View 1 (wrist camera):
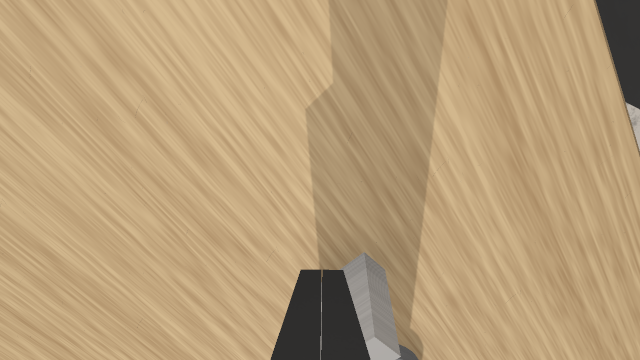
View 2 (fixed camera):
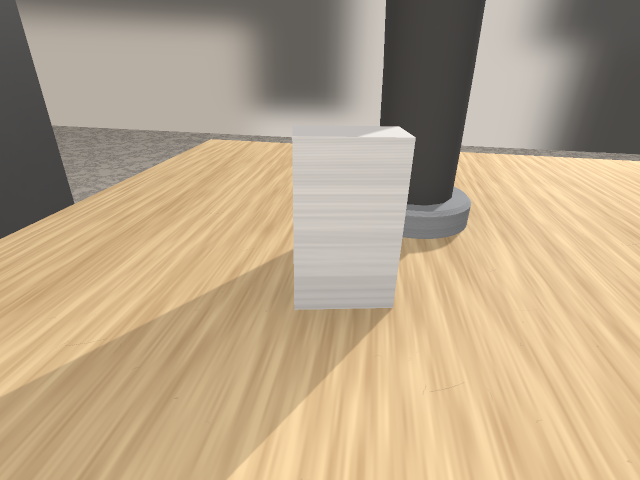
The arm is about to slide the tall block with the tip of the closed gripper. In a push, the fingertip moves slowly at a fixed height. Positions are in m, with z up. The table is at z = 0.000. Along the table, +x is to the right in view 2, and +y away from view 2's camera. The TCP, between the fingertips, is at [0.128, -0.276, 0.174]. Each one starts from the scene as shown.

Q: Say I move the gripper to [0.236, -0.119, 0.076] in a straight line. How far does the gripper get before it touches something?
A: About 0.193 m

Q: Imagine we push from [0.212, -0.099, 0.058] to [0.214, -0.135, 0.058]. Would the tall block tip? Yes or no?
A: Yes

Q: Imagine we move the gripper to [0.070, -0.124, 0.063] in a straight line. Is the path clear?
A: Yes.

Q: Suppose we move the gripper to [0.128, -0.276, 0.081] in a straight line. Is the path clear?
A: Yes.
